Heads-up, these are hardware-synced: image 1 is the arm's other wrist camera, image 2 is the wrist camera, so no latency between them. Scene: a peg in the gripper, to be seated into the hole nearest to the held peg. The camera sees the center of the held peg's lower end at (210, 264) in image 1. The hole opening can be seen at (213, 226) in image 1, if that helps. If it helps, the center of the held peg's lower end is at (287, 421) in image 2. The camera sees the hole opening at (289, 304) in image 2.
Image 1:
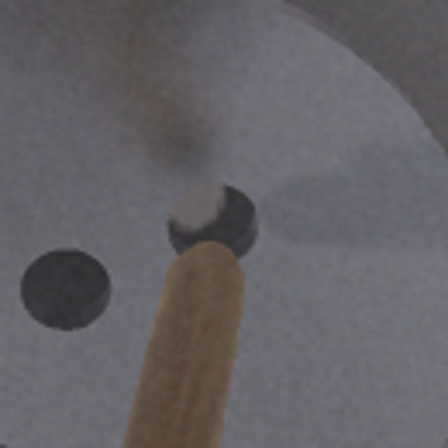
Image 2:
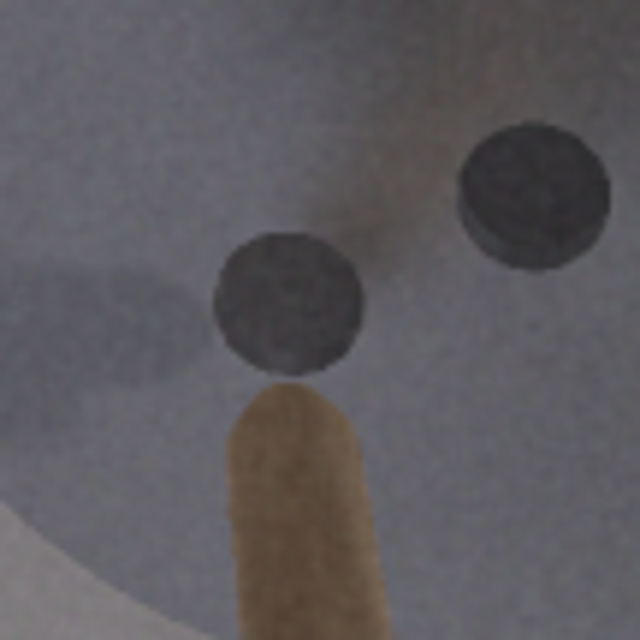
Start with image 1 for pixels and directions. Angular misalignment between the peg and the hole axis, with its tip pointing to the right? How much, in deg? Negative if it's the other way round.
9.4
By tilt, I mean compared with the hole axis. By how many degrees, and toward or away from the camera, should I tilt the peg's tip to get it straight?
3.1 degrees, toward the camera.
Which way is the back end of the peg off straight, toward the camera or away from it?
Toward the camera, by 3.1°.
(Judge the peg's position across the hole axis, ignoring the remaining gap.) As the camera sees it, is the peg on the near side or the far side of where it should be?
the near side
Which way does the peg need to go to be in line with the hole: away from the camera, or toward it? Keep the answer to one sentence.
It needs to go away from the camera.
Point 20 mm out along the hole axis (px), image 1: (227, 298)
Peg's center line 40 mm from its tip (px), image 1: (173, 434)
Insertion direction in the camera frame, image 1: [-0.06, -0.52, 0.85]
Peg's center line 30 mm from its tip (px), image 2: (313, 616)
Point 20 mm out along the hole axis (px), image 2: (256, 405)
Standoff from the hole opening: 0.016 m
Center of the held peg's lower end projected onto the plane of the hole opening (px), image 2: (312, 337)
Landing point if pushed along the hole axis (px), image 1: (200, 207)
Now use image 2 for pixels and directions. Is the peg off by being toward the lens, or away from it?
Away from the lens, 2 mm.
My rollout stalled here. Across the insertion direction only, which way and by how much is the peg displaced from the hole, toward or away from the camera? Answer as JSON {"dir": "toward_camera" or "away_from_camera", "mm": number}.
{"dir": "away_from_camera", "mm": 2}
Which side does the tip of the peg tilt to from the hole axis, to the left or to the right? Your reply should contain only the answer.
Left
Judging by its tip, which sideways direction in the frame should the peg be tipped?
Right
